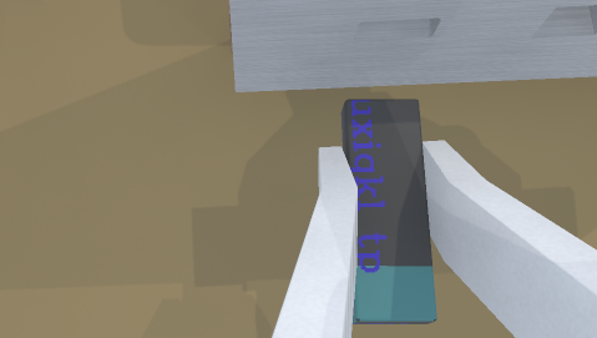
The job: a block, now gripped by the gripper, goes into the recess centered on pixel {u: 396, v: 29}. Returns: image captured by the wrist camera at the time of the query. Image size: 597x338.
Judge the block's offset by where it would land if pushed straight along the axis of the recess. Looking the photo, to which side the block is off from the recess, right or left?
Left
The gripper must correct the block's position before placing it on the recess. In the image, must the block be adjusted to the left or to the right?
To the right
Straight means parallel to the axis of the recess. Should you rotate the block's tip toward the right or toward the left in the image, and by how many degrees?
Toward the left, 2°
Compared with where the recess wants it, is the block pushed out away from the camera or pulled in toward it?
Pushed out
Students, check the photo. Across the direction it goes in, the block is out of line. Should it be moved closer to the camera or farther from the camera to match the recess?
Closer
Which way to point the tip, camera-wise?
Toward the camera.
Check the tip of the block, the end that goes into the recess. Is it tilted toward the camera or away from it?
Away from it
